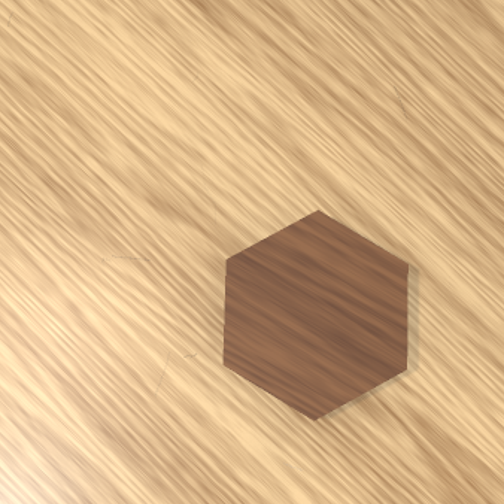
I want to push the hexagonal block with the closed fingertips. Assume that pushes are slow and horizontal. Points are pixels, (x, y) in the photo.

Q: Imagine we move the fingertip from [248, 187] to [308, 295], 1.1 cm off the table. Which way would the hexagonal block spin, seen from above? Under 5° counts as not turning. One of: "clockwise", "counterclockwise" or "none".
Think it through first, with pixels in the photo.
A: In the photo, it goes mostly down.
The center of mass is at [314, 315].
The push's line passes through the center of mass.
Pushing down, through the center of mass, slides it with almost no turn.
Answer: none
